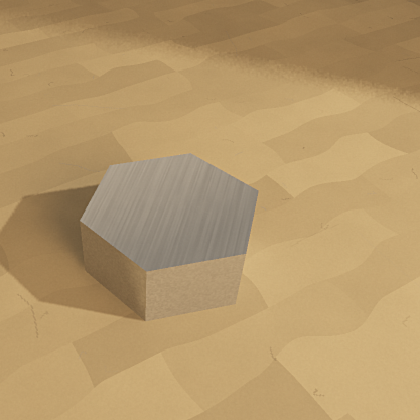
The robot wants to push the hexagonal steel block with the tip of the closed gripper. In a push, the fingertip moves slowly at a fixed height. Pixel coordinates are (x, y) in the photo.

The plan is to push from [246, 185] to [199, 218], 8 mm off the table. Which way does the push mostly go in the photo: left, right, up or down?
left

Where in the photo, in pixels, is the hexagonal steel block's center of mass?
[169, 231]

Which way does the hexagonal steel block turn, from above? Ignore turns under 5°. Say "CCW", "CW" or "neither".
neither
